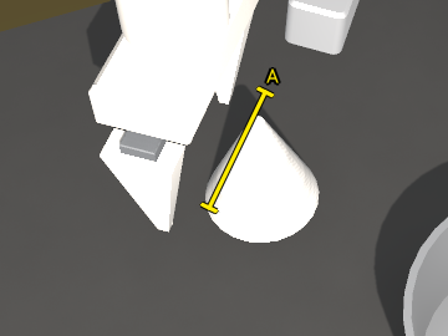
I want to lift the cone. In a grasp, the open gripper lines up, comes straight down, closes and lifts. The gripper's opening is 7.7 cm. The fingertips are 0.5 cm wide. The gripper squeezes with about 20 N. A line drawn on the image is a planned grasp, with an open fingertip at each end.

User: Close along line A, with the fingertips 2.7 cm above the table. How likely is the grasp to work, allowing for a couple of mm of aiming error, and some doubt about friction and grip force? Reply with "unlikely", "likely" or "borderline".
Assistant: unlikely
